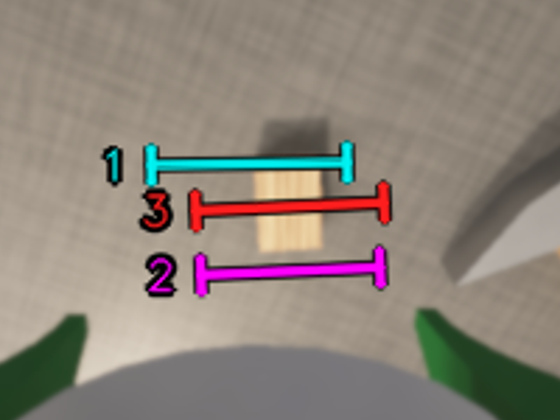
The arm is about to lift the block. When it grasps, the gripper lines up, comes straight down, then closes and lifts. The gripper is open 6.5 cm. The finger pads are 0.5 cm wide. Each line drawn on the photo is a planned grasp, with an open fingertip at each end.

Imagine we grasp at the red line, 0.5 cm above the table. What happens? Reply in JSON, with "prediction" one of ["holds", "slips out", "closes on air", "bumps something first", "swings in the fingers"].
{"prediction": "holds"}
